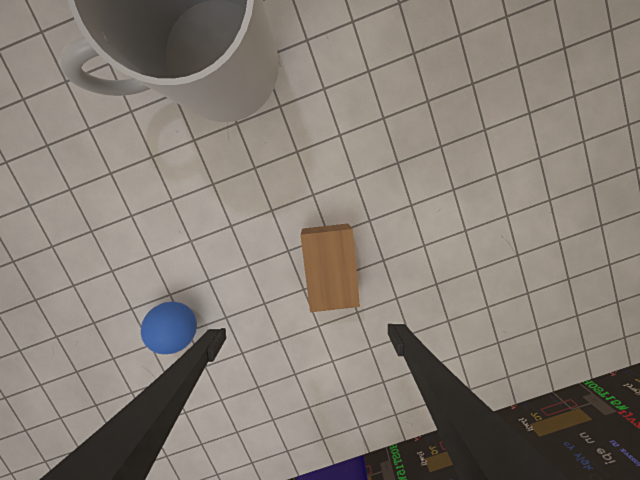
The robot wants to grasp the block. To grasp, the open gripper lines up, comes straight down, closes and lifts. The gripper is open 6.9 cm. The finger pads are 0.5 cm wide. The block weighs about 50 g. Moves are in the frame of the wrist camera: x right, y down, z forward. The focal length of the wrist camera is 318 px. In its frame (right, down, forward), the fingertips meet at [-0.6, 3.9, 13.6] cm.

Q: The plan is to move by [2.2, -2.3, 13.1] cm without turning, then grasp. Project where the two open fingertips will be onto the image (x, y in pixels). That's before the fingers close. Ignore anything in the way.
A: [298, 259] and [381, 257]

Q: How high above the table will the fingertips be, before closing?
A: 1.4 cm

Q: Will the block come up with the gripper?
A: Yes

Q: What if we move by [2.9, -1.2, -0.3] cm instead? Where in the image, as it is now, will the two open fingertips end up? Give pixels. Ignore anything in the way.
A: [293, 305] and [458, 301]

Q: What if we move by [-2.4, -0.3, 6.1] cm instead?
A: [217, 299] and [328, 296]

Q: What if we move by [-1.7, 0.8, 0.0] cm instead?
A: [185, 352] and [346, 348]

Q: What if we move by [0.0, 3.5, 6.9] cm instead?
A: [258, 355] and [365, 352]

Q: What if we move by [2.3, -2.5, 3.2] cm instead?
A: [288, 267] and [418, 264]

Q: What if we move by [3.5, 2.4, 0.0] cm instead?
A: [307, 390] and [467, 385]

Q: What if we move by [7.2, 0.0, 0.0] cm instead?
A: [395, 333] and [555, 328]

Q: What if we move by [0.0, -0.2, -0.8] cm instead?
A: [220, 333] and [391, 328]
